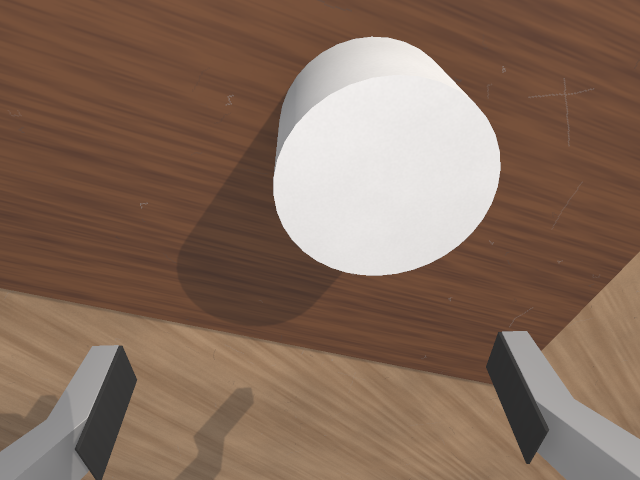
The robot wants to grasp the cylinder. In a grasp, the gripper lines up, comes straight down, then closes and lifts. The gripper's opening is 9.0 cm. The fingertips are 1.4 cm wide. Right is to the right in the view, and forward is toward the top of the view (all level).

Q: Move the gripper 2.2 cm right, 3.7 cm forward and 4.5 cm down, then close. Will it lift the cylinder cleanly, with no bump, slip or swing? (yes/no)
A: yes

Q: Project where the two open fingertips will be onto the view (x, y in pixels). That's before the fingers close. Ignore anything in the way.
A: [225, 146] and [541, 139]

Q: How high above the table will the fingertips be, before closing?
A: 2.9 cm

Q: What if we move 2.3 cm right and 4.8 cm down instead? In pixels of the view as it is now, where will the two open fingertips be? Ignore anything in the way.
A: [244, 242] and [507, 235]
